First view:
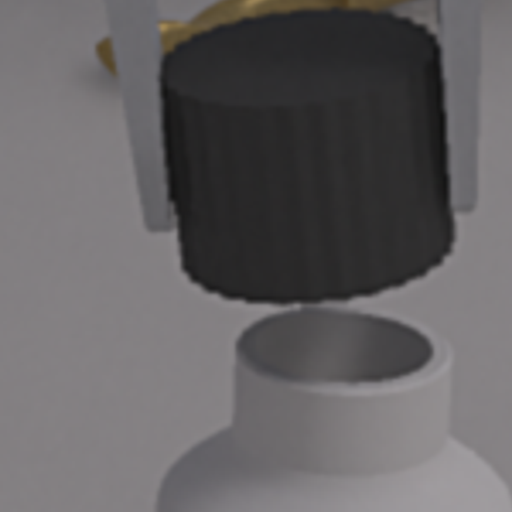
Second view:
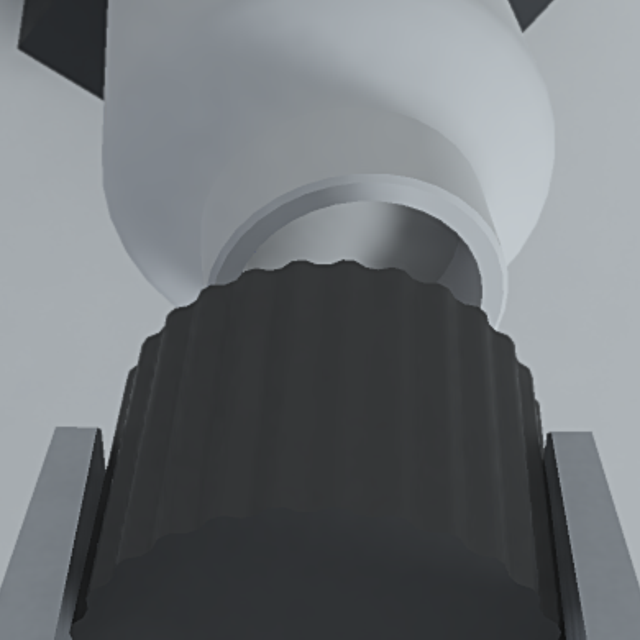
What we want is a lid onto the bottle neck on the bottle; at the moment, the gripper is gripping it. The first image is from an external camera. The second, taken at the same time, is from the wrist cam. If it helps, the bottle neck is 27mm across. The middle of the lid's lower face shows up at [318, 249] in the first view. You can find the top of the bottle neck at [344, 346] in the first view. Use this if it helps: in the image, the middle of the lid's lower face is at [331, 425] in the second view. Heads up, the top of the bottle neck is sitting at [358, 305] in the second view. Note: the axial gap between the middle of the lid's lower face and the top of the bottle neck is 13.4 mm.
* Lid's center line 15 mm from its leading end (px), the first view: [306, 134]
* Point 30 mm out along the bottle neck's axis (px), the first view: [356, 117]
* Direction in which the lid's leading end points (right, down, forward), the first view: [0.08, 0.87, 0.48]
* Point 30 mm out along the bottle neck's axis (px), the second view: [408, 564]
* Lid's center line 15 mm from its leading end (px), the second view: [323, 568]
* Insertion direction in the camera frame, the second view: [-0.13, -0.56, 0.82]
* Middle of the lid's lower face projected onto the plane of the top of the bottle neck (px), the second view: [315, 321]
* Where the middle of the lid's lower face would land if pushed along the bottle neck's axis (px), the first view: [314, 350]
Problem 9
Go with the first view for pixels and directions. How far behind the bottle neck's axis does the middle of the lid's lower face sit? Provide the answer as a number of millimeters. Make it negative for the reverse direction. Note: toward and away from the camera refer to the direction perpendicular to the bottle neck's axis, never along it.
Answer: -2
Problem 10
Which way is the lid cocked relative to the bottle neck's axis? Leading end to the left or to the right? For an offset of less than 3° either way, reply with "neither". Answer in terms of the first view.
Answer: Right
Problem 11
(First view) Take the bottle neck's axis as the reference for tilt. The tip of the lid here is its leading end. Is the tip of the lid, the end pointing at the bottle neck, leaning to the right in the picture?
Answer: Yes
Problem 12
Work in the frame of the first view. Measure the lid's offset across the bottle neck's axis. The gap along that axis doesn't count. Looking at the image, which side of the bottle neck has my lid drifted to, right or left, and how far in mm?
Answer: Left, 4 mm
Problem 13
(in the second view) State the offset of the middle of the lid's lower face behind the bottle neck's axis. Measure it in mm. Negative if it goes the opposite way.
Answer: 1
